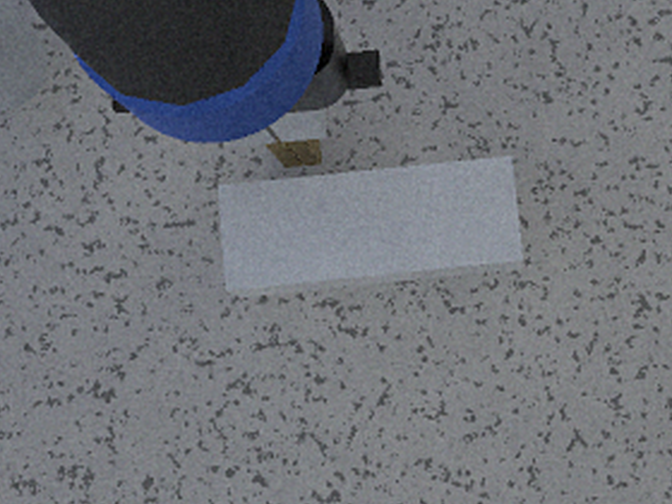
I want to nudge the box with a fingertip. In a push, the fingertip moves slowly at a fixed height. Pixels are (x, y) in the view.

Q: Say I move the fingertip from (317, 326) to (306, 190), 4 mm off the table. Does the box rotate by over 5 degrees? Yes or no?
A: Yes

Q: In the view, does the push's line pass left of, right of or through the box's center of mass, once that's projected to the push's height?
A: Left of it
